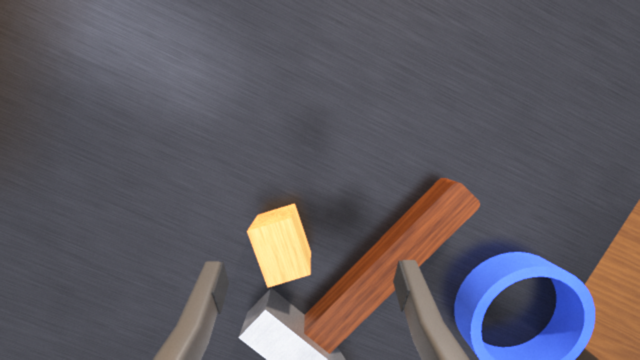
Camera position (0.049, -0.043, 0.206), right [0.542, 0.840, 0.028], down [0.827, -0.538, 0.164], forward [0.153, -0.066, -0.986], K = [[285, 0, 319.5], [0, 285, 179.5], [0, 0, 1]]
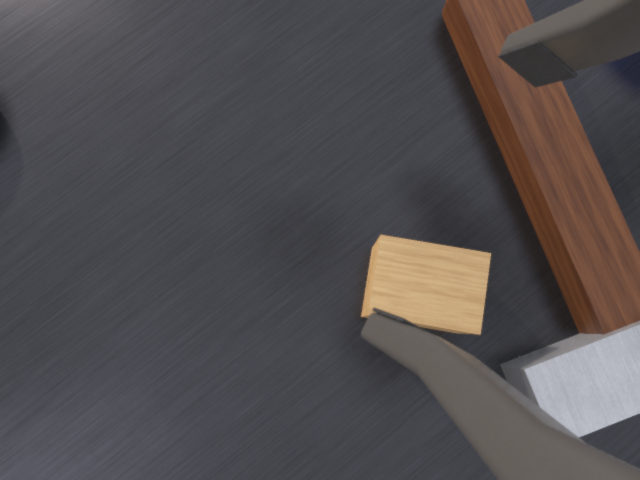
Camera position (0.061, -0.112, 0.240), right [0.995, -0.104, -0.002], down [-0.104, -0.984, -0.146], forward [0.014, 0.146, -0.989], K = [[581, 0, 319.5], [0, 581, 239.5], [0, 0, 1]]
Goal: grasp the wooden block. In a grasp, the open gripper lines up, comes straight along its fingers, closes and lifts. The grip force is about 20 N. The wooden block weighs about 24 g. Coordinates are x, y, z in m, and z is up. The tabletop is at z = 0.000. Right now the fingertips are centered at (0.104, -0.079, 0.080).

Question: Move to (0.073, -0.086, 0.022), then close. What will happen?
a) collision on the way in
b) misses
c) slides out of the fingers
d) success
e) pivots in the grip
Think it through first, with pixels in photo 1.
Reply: Open fingertips: (215, 199) and (337, 199)
Their height above the table: 0.022 m
Way in: clear.
The fingers overlap it by 0.018 m from their tips.
They meet a corner or a slope.
That's too steep for friction to hold.
Answer: c

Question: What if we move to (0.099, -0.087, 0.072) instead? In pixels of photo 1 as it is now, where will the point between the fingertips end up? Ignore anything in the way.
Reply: (293, 266)

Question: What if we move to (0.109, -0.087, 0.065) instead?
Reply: (304, 275)
